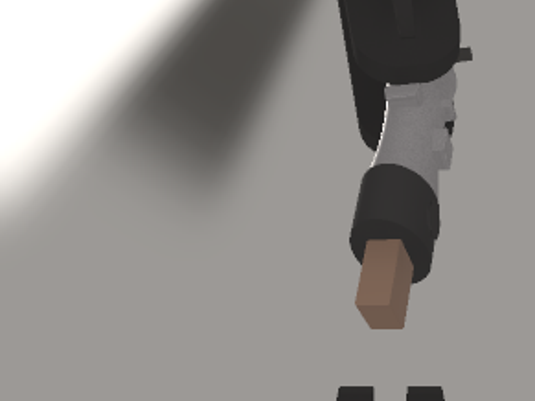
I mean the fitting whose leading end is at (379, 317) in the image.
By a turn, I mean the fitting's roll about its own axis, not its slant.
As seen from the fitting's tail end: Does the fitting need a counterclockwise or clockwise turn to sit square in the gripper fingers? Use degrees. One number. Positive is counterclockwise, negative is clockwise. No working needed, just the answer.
15
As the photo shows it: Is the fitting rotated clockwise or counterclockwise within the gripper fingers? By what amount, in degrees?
Counterclockwise, 15°
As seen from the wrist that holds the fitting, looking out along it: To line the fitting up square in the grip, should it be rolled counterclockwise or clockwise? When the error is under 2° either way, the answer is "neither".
Counterclockwise
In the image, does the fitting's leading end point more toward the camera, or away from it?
Toward
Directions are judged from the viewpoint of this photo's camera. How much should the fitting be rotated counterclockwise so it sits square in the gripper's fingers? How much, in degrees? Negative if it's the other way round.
-15
